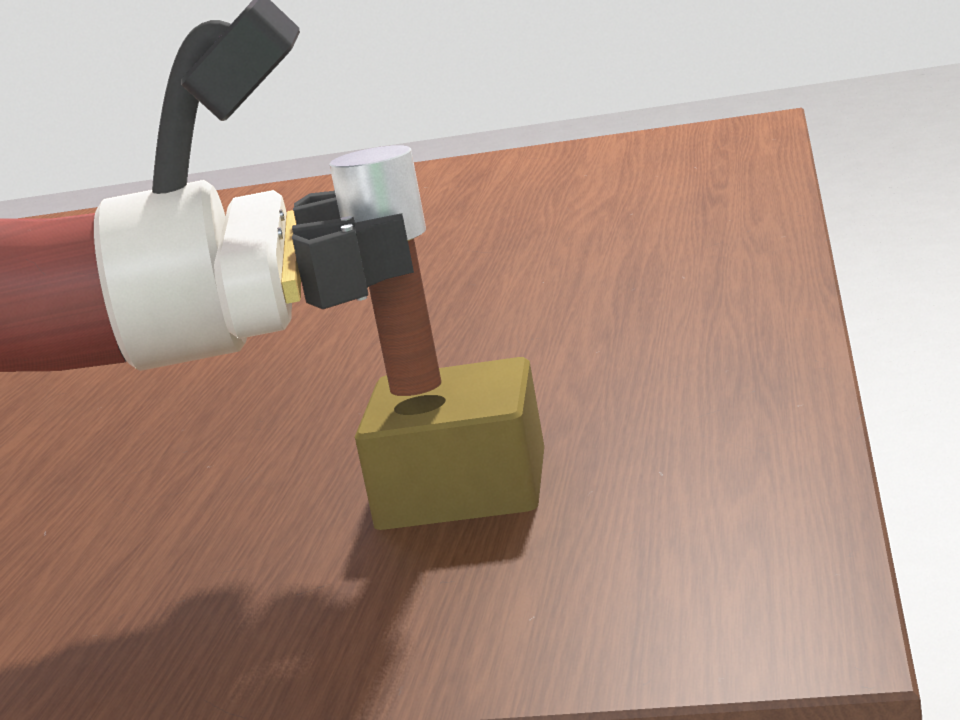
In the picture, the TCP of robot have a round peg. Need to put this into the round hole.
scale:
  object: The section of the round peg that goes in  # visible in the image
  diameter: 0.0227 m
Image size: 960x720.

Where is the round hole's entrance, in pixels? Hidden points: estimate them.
[419, 404]
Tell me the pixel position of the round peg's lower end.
[415, 386]
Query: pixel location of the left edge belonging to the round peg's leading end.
[390, 391]
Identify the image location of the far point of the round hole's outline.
[418, 396]
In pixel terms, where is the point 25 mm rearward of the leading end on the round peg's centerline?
[405, 332]
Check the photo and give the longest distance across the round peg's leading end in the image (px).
52 px
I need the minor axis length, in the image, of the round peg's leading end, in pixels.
17 px
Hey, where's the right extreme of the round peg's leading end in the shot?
[441, 381]
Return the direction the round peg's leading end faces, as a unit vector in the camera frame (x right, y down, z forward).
[0.17, 0.94, 0.31]
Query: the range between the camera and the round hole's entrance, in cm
68.4 cm
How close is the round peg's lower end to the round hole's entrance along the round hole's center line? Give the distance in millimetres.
8.6 mm
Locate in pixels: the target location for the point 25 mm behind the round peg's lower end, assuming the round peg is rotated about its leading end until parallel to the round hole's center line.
[405, 332]
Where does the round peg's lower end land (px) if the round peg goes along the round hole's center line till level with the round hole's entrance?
[419, 404]
